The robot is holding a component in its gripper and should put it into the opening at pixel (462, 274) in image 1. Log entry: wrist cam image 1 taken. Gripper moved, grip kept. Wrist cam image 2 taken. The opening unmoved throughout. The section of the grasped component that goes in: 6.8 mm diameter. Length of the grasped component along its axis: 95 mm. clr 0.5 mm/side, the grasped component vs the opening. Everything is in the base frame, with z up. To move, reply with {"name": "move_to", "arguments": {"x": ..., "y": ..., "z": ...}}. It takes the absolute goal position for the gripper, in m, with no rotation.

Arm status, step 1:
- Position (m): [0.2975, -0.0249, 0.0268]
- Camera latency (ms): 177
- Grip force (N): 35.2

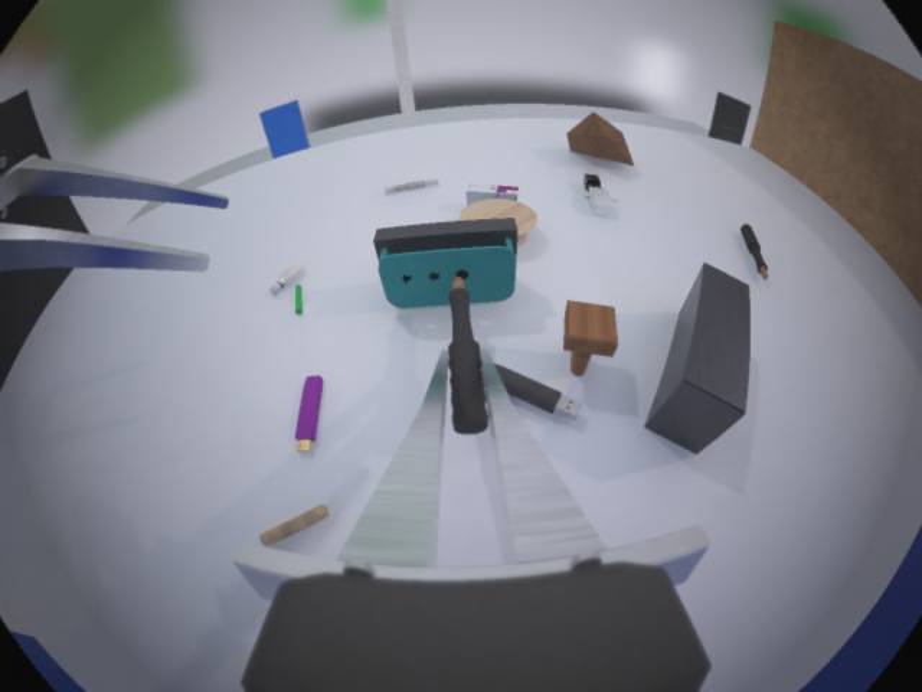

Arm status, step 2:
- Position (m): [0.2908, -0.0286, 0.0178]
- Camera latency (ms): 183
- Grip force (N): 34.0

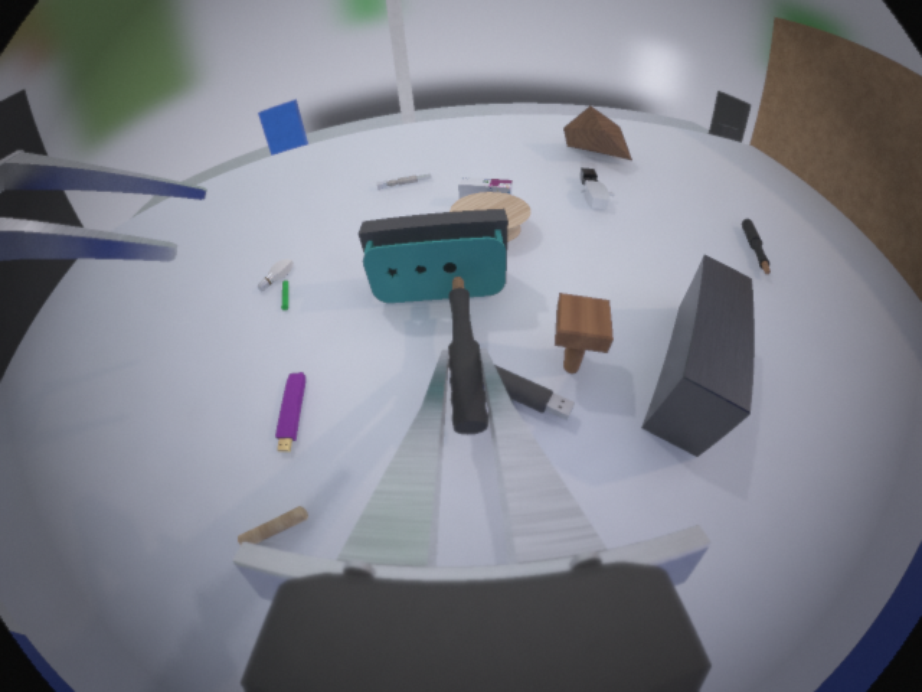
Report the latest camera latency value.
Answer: 183 ms
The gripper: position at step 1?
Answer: [0.2975, -0.0249, 0.0268]
